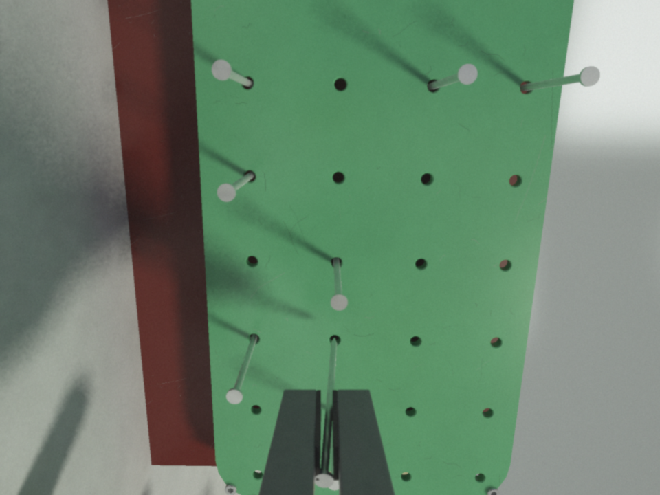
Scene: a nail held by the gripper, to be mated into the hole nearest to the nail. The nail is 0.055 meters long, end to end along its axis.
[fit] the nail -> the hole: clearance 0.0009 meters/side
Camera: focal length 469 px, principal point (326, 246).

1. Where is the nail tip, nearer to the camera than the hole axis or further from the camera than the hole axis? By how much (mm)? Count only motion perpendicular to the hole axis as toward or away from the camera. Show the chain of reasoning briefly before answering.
Tip at (334, 338), hole at (334, 340)
Gap along the axis ≈ 7.8 mm
Pushed straight in, it lands at (334, 328)
Its miss has a component of 11.8 px nearer to the camera
Scale that way ≈ 2.59 px/mm
Offset = 11.8 / 2.59 = 4.6 mm
=> nearer, 4.6 mm
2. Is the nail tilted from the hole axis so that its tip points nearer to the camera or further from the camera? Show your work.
If it were straight, the nail would be seen about 26° from end-on
It's seen about 36° from end-on
Its tail end leans 36 - 26 = 10° further from the camera, so its tip points nearer to the camera
=> nearer
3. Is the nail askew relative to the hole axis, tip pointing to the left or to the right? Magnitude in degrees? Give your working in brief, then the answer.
Tip at (334, 338)
50 mm back along its center line: (325, 462)
If it were straight, that would be at (337, 433)
The difference has a component of 13.5 px to the left
At about 4.21 px/mm, that's 13.5 / 4.21 = 3.2 mm
Its tail end leans asin(3.2 / 50) = 4° that way, so its tip points to the right
=> right, 4°
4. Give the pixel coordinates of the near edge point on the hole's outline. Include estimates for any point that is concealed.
(334, 335)
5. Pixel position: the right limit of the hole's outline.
(340, 340)
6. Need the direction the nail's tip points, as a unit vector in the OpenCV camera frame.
[0.06, -0.42, 0.91]
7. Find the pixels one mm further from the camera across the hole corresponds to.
2.6
